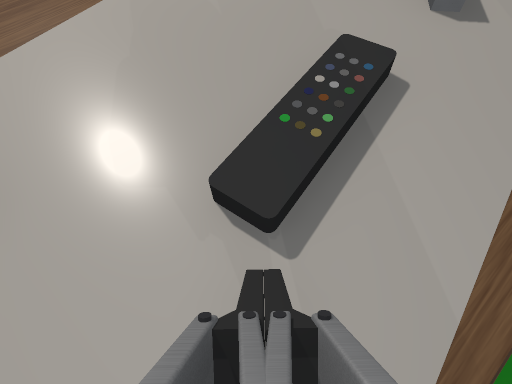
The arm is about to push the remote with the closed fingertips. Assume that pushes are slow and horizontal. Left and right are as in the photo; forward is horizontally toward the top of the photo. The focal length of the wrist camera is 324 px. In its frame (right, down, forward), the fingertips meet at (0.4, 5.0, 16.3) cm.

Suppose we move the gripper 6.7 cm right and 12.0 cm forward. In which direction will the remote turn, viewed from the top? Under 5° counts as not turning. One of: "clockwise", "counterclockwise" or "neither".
neither

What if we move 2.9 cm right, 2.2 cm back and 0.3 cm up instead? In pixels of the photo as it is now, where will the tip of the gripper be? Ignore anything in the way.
(327, 338)

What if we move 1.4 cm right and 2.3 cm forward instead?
(288, 249)

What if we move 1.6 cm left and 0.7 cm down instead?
(233, 295)
